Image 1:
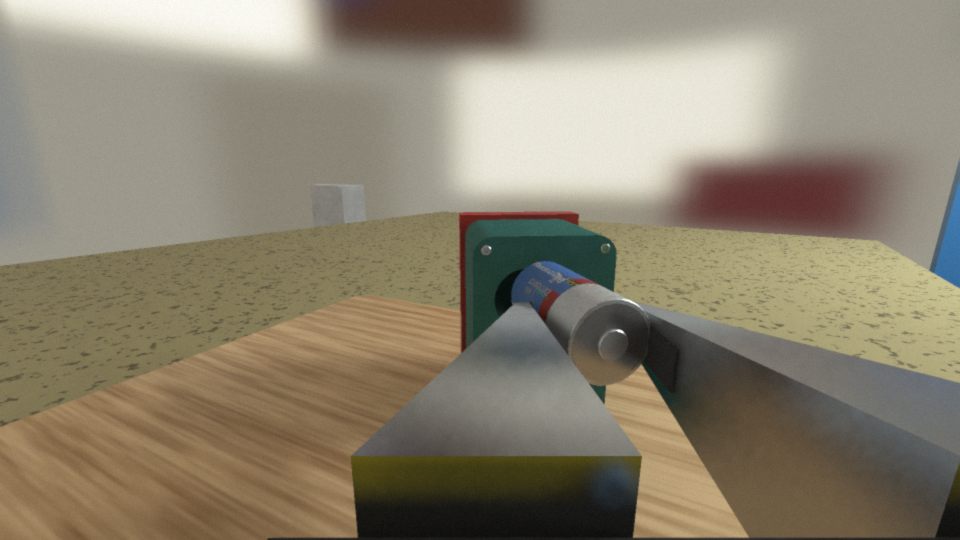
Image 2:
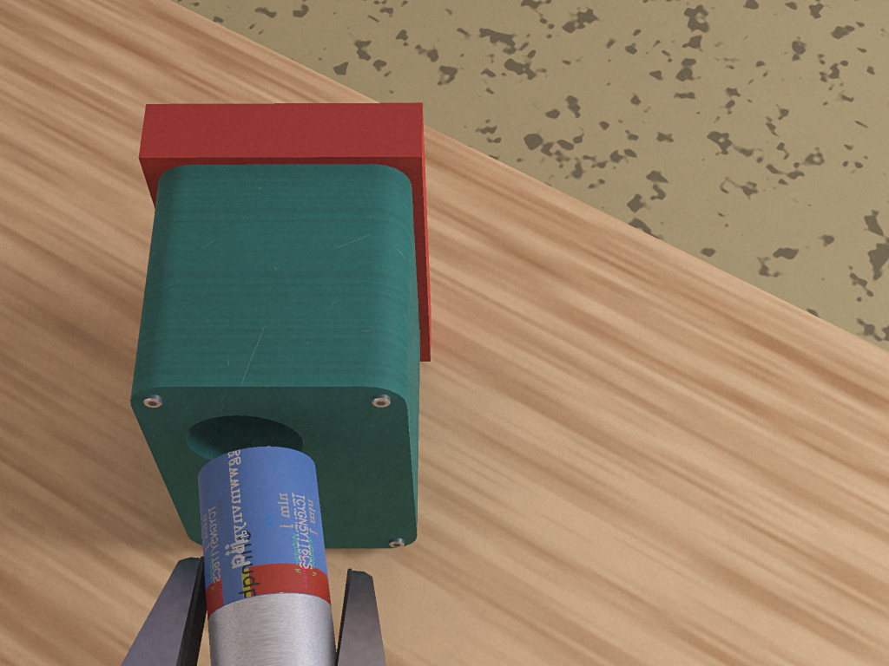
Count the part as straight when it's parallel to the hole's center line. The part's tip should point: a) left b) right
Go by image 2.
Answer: b
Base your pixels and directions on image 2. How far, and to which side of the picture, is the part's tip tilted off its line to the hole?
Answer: 9° to the left
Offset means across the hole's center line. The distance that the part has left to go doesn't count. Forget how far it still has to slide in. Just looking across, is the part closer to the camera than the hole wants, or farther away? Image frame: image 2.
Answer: closer
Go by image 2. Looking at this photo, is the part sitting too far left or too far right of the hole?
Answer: It's sitting too far right.
